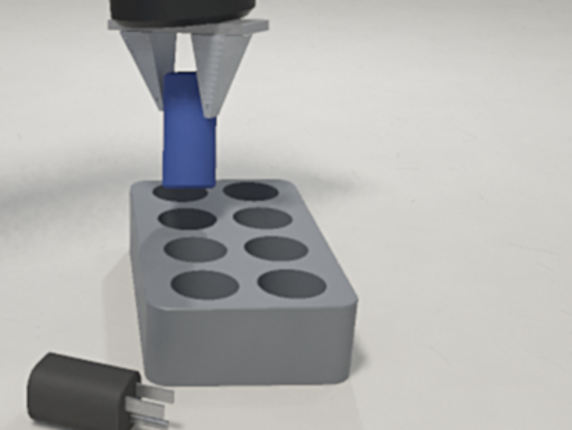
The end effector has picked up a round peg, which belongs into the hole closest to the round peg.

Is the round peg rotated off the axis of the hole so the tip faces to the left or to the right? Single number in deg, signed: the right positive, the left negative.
1
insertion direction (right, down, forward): [0.01, 0.90, 0.43]
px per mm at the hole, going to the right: 1.8
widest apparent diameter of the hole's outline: 60 px
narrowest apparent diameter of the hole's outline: 23 px
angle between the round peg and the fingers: 16°
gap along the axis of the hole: 19.1 mm
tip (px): (188,188)
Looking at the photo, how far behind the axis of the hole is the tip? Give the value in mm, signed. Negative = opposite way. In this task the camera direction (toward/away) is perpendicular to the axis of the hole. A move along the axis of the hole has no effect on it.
-2.3
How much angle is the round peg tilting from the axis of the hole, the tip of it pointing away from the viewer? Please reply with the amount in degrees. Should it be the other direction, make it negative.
-21
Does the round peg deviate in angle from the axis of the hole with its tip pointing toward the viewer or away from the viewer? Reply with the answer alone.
toward
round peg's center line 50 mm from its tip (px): (190,98)
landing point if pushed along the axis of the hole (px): (187,220)
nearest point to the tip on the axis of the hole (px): (188,187)
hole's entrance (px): (187,218)
